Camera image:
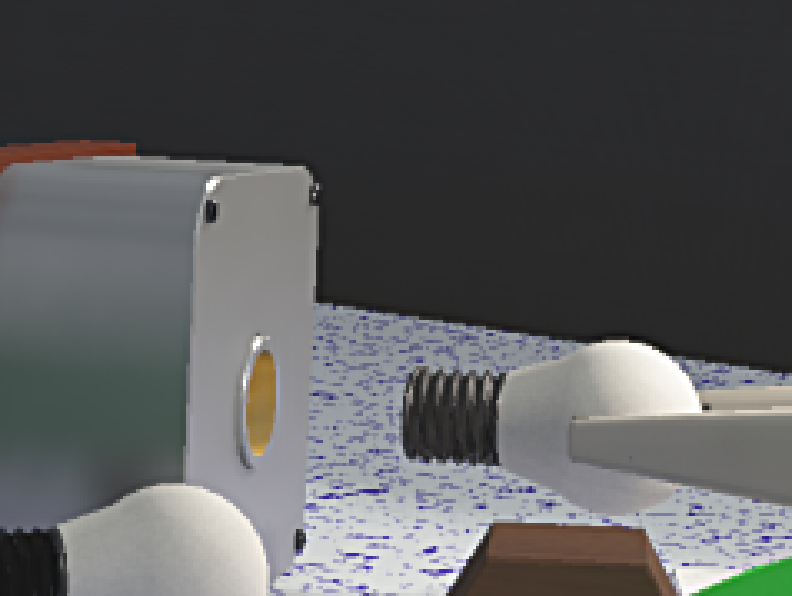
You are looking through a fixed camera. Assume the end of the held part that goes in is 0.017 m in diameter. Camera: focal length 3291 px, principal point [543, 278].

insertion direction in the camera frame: [-0.98, -0.06, 0.19]
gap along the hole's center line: 26.8 mm
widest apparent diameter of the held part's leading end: 89 px
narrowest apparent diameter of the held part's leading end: 20 px
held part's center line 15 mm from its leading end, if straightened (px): [496, 419]
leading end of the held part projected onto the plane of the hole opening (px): [261, 402]
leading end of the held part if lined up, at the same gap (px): [411, 413]
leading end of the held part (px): [411, 413]
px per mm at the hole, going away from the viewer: 1.6

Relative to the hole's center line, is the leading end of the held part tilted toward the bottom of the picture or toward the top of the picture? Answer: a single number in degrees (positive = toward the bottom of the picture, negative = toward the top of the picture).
0
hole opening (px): [261, 402]
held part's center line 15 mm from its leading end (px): [496, 419]

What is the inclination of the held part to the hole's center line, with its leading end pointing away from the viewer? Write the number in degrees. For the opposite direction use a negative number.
0
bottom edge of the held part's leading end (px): [408, 458]
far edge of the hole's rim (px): [276, 403]
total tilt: 0°
